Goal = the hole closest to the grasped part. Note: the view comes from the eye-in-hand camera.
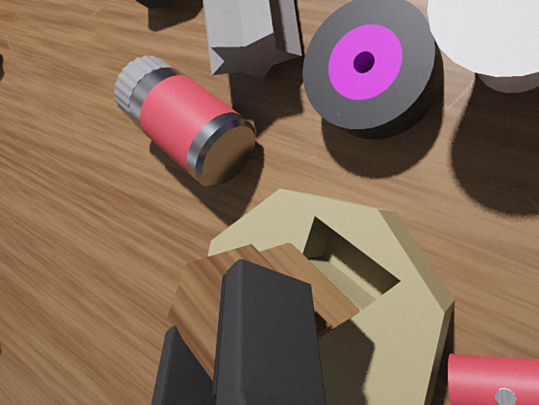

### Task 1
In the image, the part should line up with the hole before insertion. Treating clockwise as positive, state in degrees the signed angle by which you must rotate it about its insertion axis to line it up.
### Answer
-2.5°
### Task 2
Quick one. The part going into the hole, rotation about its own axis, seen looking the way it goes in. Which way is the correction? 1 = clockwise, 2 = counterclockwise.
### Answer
2
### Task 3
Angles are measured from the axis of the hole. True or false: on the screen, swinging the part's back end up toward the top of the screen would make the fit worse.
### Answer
False
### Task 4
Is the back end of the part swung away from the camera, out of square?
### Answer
Yes
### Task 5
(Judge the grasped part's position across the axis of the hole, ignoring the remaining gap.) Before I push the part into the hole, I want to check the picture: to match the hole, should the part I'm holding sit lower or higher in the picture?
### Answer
higher
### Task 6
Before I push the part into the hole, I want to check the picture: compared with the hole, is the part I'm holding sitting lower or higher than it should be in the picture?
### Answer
lower
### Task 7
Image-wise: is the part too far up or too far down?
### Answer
Too far down
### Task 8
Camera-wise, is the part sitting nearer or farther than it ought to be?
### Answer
farther
